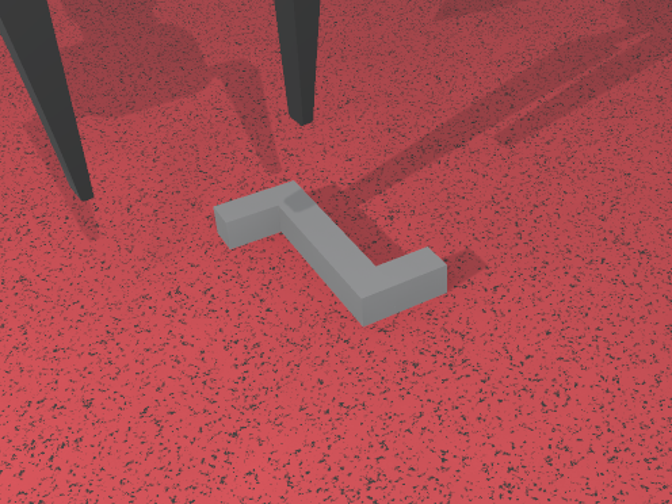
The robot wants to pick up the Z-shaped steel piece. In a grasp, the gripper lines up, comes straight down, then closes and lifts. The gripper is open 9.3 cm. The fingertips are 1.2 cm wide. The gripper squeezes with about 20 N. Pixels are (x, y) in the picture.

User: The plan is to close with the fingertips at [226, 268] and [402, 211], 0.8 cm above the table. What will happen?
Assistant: It's held firmly, and lifts cleanly.
